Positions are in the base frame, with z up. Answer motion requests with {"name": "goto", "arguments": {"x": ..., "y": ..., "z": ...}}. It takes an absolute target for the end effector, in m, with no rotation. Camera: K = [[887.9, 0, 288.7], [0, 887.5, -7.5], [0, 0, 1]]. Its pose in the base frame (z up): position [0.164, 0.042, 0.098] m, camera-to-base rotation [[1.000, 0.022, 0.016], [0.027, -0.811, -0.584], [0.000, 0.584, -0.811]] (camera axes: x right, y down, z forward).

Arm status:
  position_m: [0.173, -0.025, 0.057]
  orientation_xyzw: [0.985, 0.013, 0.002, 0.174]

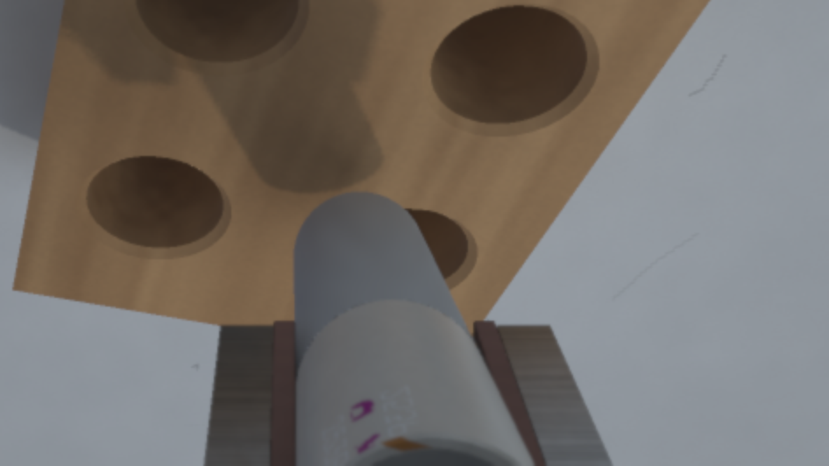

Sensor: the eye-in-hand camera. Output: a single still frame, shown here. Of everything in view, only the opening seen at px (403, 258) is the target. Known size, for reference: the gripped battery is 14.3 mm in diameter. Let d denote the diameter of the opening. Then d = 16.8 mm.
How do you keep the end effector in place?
{"name": "goto", "arguments": {"x": 0.173, "y": -0.025, "z": 0.057}}
